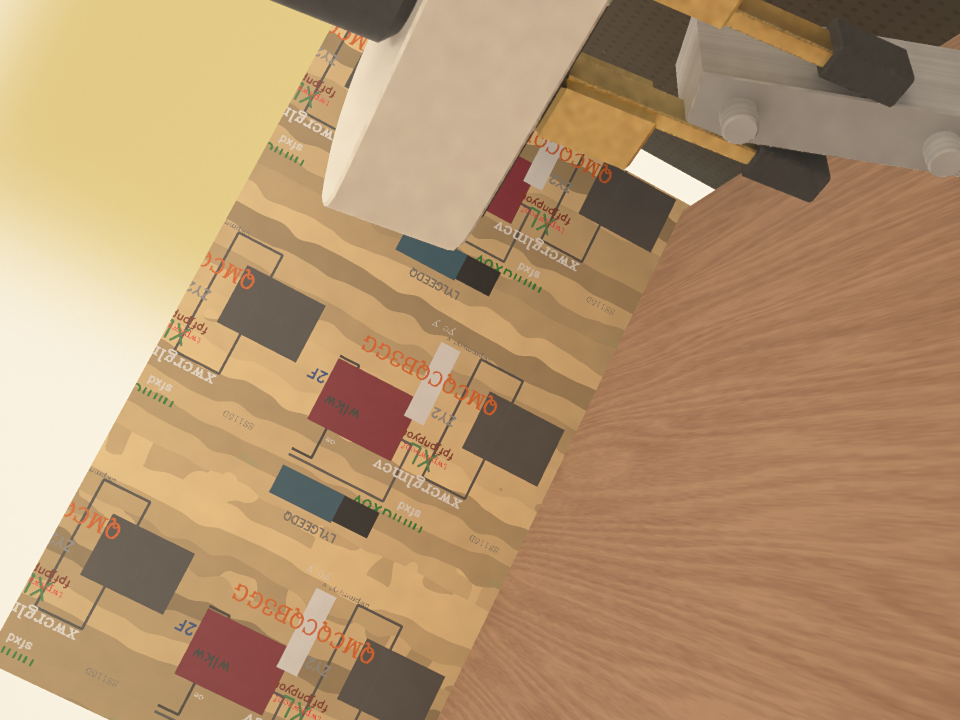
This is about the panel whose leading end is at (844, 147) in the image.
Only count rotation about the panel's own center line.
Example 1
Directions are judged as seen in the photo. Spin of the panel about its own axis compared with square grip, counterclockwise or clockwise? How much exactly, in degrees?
Counterclockwise, 15°
